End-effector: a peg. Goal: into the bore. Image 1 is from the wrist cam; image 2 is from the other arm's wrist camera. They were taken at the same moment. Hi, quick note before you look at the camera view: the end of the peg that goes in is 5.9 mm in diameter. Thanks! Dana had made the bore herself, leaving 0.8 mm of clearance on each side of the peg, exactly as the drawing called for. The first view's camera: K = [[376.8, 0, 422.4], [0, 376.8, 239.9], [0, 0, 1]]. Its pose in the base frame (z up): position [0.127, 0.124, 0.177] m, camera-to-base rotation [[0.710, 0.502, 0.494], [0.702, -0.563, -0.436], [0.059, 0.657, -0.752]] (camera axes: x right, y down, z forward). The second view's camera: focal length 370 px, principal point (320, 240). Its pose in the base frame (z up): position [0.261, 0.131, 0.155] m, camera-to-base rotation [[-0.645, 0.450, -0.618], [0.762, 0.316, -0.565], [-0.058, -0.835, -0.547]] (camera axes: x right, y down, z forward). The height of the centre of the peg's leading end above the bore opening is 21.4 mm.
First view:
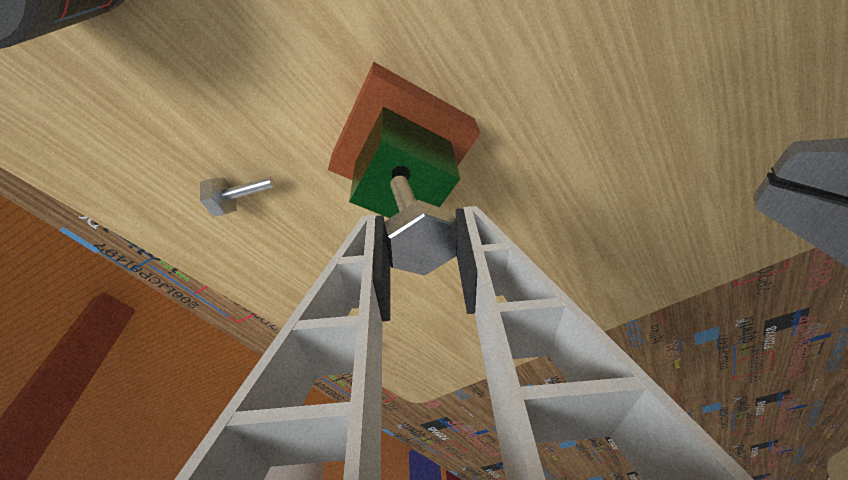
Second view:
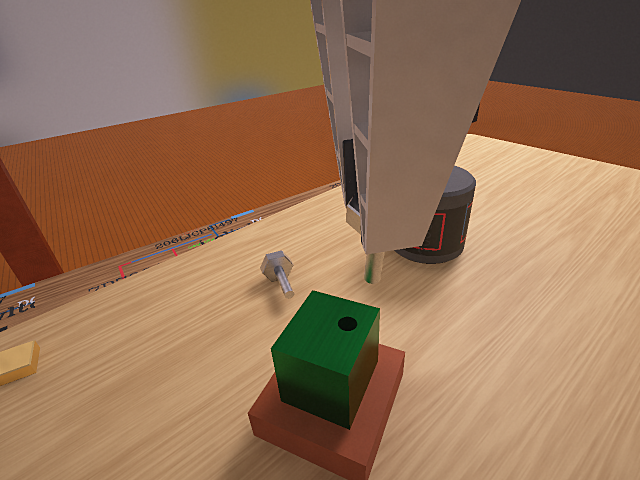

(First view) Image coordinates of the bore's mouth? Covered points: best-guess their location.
(401, 174)
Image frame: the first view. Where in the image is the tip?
(399, 183)
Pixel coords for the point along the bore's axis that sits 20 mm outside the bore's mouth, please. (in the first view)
(401, 204)
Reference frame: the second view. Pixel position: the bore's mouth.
(347, 323)
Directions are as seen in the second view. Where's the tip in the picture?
(372, 277)
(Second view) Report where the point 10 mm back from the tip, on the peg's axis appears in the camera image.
(374, 258)
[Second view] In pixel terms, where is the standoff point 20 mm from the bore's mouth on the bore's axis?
(346, 284)
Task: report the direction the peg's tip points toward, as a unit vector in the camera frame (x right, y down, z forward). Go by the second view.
[0.00, 0.72, 0.69]
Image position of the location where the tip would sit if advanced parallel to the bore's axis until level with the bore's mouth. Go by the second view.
(371, 320)
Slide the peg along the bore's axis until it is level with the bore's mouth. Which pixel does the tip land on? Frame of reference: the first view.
(398, 152)
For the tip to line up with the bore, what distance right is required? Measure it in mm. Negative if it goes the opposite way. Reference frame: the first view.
0.8
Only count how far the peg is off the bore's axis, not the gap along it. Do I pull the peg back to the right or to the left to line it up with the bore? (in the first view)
right
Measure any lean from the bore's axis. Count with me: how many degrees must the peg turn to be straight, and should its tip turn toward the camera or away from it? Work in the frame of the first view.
2 degrees, toward the camera.
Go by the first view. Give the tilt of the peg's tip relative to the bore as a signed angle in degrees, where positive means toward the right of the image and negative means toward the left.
-11°
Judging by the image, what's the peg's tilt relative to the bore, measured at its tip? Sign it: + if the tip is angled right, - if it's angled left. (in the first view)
-11°
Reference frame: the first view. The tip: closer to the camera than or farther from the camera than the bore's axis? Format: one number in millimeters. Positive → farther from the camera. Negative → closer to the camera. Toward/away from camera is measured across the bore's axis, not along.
-9.3
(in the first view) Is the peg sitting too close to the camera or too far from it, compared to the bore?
Too close
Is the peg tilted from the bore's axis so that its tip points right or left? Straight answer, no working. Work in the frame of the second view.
left
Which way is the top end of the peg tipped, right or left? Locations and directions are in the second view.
It's tipped right.
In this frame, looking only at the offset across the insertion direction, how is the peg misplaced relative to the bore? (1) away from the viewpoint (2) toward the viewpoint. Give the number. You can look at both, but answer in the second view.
1
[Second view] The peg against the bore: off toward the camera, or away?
away
